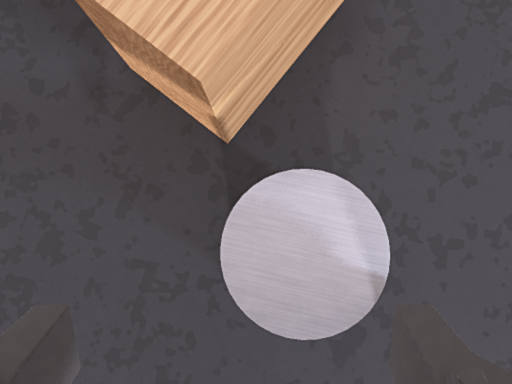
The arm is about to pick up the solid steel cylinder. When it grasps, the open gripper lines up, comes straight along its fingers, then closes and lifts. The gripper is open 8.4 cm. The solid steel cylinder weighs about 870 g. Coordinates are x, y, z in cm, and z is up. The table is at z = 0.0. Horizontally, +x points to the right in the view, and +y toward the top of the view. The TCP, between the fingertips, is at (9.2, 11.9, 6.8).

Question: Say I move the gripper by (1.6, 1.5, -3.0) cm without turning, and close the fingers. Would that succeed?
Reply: Yes

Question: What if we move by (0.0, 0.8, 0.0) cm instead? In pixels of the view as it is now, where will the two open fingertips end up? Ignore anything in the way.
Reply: (76, 306) and (390, 306)
